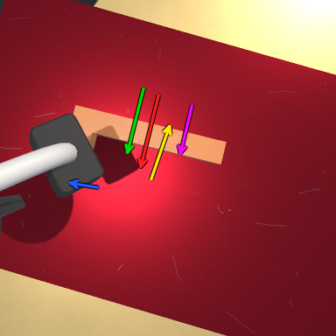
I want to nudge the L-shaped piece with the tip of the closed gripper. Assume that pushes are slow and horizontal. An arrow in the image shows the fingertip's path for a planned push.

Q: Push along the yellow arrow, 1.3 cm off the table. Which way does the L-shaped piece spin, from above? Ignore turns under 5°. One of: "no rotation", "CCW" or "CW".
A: CCW
